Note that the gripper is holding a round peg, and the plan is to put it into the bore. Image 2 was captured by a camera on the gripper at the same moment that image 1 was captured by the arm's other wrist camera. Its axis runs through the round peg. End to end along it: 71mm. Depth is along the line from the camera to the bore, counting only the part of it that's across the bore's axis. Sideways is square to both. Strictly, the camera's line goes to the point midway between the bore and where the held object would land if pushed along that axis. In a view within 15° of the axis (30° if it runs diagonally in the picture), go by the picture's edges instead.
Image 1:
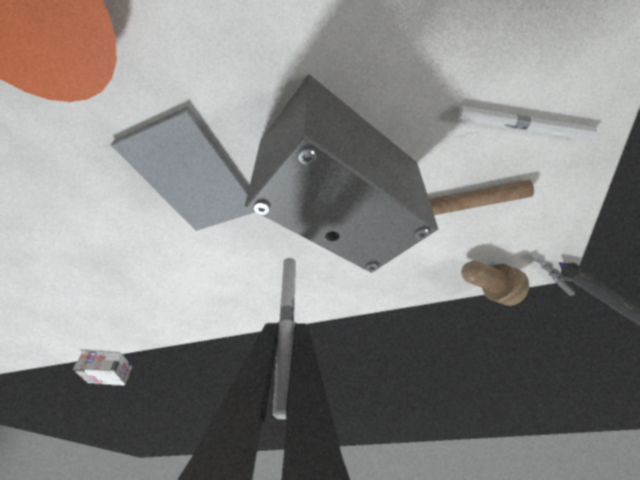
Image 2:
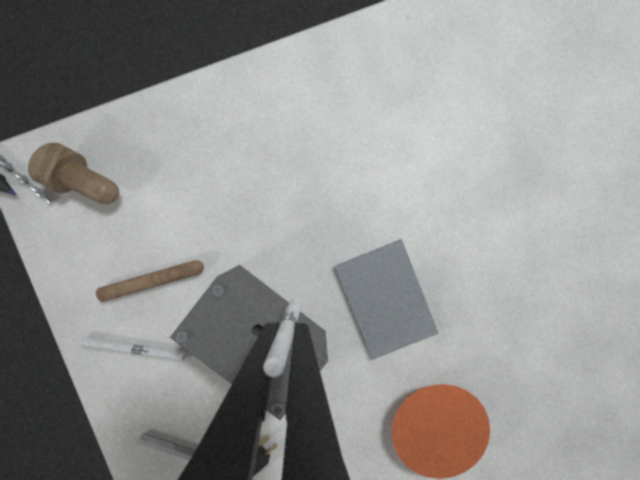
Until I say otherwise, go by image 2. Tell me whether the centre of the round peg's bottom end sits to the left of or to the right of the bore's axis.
right

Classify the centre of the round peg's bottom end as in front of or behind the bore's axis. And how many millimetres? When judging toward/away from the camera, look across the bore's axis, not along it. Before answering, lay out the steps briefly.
Image 2: tip at [296, 302], bore at [257, 330]
Image 1: tip at [289, 260], bore at [332, 236]
Let g be the gap along the axis, d the offset away from image 2's camera, and s the offset to the right in image 2
s ≈ 12.5 mm
In image 2 it looks -21.4 mm out along the axis: 0.35 g + 0.93 d - 0.09 s = -21.4
In image 1 it looks 11.5 mm out along the axis: 0.73 g - 0.61 d - 0.3 s = 11.5
Solving: g = 2.0 mm, d = -22.6 mm
Answer: in front, 22.6 mm

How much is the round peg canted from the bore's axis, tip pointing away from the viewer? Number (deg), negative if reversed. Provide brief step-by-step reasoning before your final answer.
If it were straight, the round peg would be seen about 14° from end-on
It's seen about 17° from end-on
Its tail end leans 17 - 14 = 3° away from the viewer, so its tip points toward the viewer
Answer: -3

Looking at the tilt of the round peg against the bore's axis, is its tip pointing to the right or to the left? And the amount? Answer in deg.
right, 1°
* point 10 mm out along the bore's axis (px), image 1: [332, 253]
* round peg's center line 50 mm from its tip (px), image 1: [285, 357]
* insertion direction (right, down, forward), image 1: [0.01, -0.75, 0.66]
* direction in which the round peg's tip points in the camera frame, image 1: [-0.02, -0.71, 0.70]
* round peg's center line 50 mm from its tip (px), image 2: [282, 341]
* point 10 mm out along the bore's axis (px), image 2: [254, 336]
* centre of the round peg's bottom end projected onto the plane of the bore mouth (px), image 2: [296, 301]
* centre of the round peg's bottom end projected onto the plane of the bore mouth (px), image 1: [290, 257]

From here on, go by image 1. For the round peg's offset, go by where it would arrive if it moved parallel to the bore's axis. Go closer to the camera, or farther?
Closer.

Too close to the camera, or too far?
Too far.
